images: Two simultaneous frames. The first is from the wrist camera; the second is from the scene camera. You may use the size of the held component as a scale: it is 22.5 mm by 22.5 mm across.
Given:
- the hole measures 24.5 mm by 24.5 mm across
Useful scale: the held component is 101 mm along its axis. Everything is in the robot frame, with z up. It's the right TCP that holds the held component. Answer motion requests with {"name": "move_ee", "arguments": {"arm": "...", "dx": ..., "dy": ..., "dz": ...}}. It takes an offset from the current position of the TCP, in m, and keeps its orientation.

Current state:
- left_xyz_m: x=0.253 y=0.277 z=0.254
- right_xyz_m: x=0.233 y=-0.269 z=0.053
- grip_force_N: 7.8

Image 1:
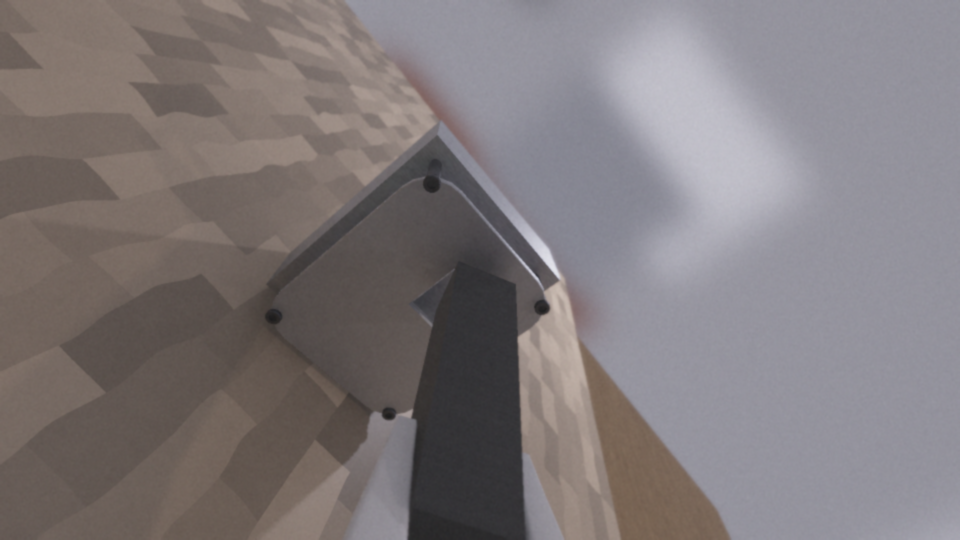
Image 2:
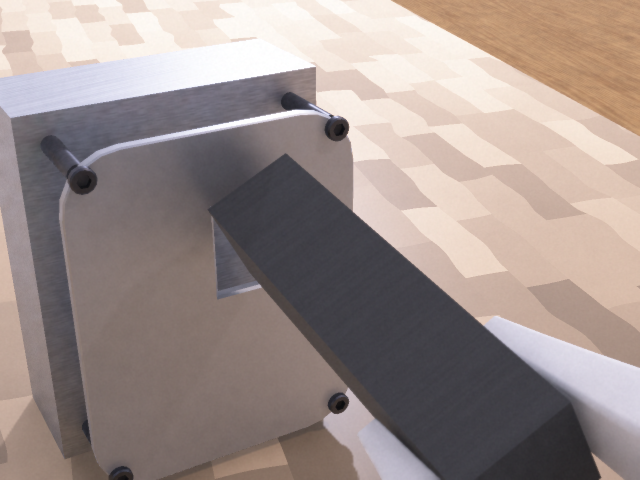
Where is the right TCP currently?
x=0.233 y=-0.269 z=0.053
